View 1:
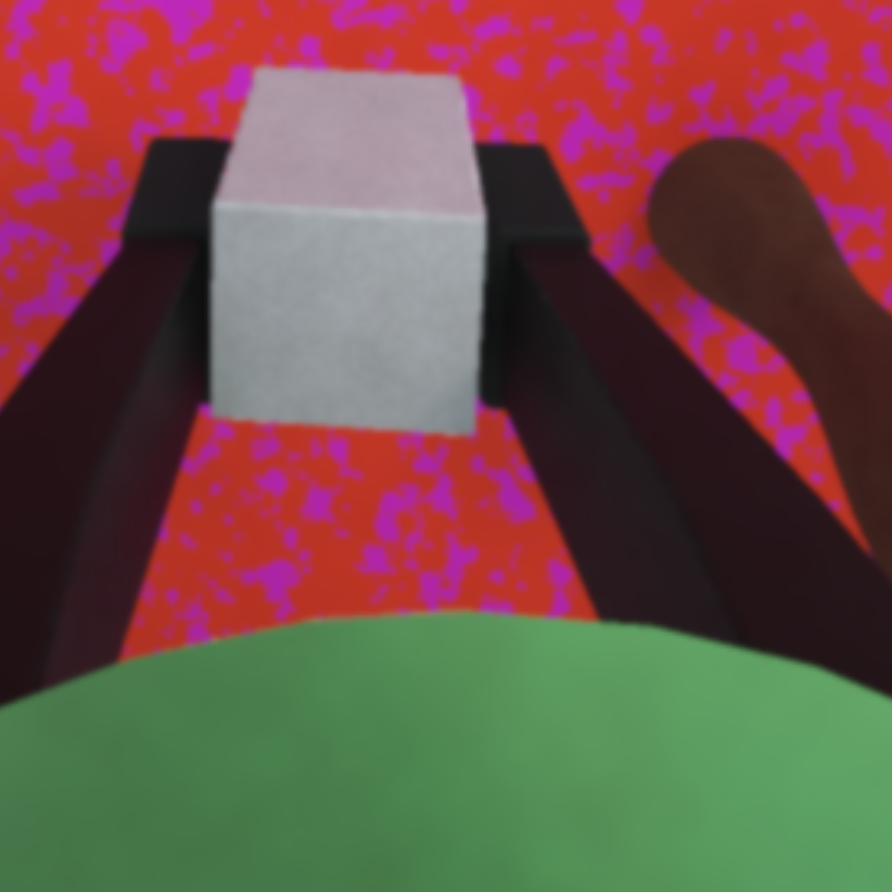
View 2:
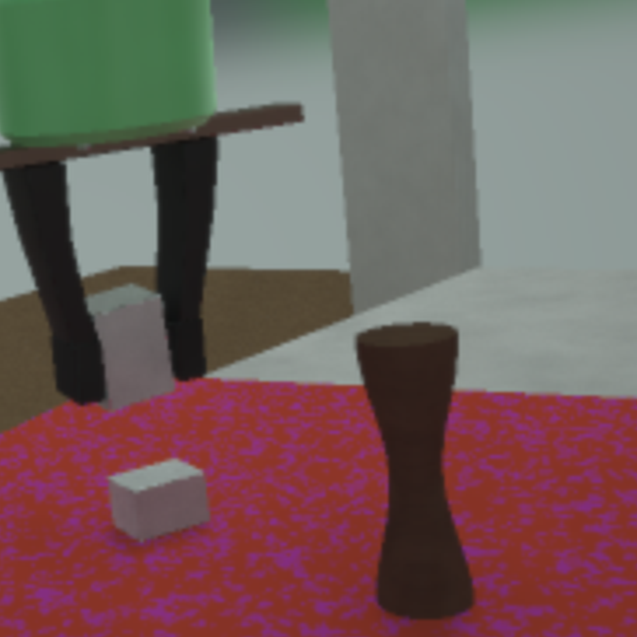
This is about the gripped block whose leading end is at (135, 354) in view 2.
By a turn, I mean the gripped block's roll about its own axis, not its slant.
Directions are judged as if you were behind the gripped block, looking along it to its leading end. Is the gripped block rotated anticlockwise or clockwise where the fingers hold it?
Clockwise

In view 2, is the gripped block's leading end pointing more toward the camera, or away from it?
Toward

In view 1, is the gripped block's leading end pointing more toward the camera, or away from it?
Away
